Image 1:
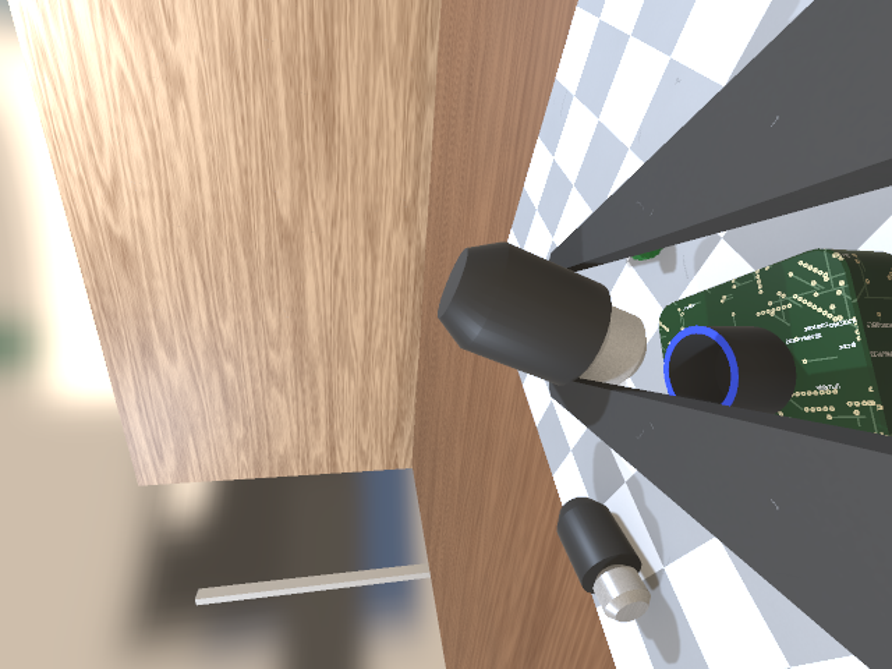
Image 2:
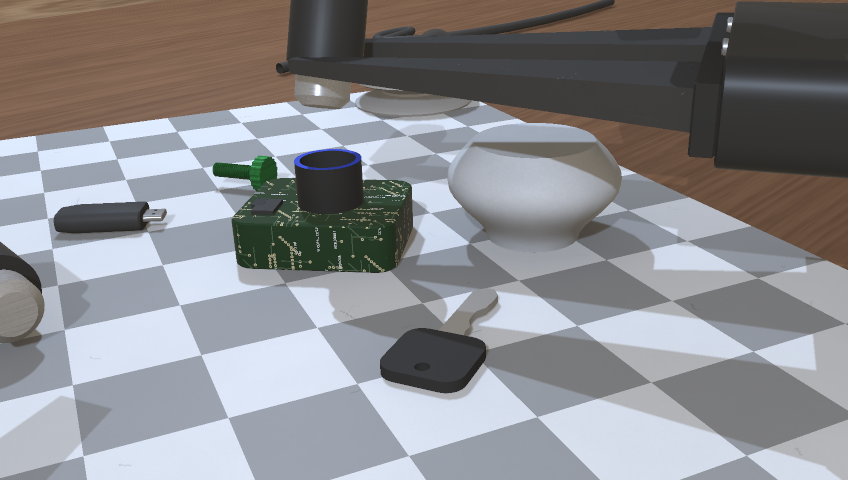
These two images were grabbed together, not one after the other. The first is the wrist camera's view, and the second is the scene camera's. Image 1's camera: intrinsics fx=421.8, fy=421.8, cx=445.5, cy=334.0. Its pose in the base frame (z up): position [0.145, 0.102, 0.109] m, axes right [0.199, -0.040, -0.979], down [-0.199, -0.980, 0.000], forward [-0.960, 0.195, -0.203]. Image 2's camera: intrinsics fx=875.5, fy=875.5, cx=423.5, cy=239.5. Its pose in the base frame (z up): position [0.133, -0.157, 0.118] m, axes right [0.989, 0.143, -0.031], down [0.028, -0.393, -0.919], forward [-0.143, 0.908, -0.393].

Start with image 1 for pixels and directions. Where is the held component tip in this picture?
(627, 354)

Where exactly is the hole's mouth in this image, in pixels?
(697, 372)

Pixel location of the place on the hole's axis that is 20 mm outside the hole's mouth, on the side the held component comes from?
(620, 374)

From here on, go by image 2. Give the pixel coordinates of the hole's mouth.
(327, 159)

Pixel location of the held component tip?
(321, 106)

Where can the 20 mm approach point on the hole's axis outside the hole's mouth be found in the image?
(323, 99)

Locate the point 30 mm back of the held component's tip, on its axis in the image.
(328, 13)

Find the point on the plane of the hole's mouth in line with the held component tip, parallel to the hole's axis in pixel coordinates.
(325, 154)

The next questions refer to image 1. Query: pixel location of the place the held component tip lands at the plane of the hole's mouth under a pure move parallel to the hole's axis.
(687, 354)

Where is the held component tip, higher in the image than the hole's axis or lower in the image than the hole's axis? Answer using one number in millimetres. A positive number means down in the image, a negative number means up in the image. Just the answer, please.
-4.4

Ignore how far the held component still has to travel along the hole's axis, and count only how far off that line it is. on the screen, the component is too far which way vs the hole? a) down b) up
b

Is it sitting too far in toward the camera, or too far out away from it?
Too far out away from it

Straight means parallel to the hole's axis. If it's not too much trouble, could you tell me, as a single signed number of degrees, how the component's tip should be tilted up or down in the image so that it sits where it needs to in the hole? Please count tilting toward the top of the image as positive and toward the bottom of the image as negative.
+21°

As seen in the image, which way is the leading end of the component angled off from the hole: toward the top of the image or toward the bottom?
bottom
